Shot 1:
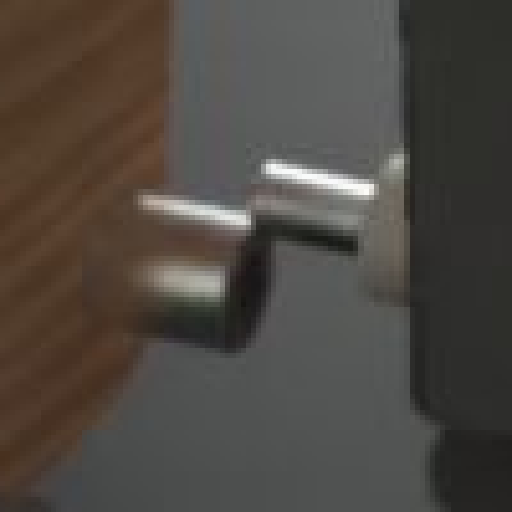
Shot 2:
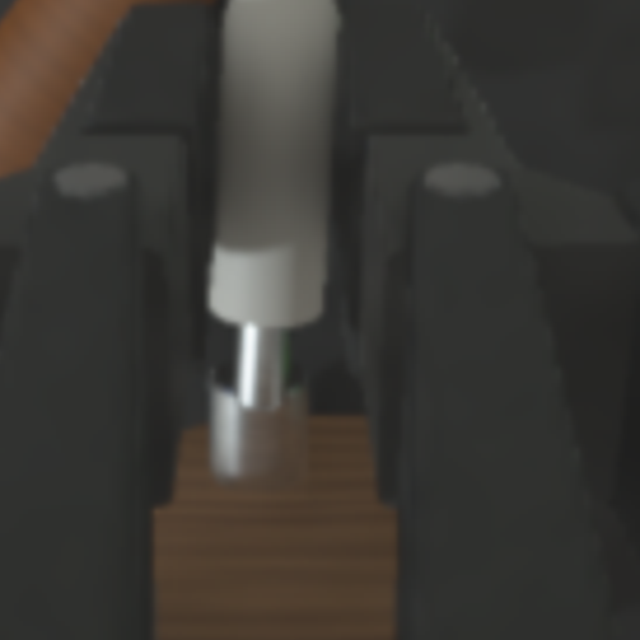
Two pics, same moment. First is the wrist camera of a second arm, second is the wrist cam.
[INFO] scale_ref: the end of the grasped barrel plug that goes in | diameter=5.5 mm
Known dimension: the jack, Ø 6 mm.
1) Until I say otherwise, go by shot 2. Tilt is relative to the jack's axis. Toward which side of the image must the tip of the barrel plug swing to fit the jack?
Right
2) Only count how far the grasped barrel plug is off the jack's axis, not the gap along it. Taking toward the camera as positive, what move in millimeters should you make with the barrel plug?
-8 mm
